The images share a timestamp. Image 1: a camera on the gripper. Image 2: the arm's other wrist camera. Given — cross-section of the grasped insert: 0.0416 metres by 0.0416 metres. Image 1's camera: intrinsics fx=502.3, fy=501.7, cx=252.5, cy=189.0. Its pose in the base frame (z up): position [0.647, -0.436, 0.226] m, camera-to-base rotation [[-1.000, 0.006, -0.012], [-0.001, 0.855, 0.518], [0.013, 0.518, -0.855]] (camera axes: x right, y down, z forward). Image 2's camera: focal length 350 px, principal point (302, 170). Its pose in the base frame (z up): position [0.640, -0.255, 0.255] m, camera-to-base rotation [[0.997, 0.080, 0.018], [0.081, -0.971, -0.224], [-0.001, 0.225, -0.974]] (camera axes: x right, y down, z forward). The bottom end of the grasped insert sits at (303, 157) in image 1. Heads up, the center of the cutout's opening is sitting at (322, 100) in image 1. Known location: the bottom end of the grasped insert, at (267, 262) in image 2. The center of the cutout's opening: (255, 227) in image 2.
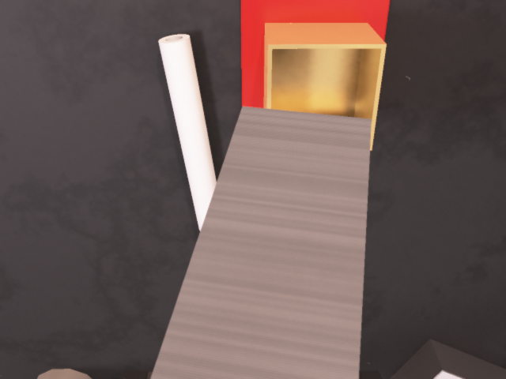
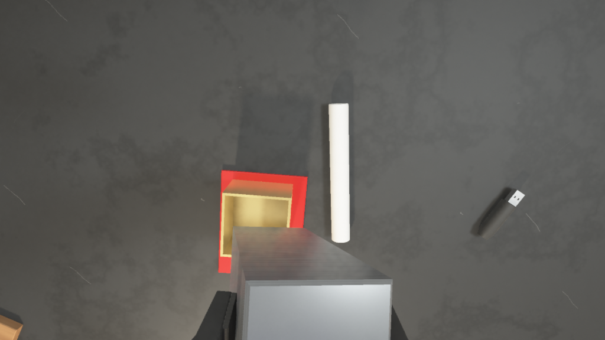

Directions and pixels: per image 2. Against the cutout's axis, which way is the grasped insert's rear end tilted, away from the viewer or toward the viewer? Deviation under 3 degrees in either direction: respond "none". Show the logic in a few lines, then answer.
Tip at (267, 262)
50 mm back along its center line: (281, 288)
If it were straight, that would be at (256, 317)
The difference has a component of 30.0 px toward the viewer
At about 2.01 px/mm, that's 30.0 / 2.01 = 14.9 mm
Its rear end leans asin(14.9 / 50) = 17° that way, so its tip points away from the viewer
Final answer: toward
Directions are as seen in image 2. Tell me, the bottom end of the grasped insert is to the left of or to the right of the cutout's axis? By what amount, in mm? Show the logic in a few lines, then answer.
Tip at (267, 262), cutout at (255, 227)
Gap along the axis ≈ 52.1 mm
Pushed straight in, it lands at (274, 228)
Its miss has a component of 18.5 px to the right
Scale that way ≈ 1.38 px/mm
Offset = 18.5 / 1.38 = 13.4 mm
Final answer: right, 13.4 mm
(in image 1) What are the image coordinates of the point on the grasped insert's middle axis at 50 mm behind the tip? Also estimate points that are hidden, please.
(281, 275)
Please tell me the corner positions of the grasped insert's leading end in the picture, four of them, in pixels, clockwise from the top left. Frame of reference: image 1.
(246, 107), (367, 119), (352, 201), (250, 188)
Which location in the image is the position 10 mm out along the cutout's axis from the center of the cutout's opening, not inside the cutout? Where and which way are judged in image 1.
(326, 109)
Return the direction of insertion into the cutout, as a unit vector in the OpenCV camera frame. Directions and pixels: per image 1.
[-0.01, -0.52, 0.86]
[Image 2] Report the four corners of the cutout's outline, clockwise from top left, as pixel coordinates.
(224, 195), (288, 200), (284, 258), (222, 254)
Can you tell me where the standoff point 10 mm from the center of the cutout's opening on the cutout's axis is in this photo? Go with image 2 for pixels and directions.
(253, 233)
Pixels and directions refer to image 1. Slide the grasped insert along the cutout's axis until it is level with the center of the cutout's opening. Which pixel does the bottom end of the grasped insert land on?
(291, 102)
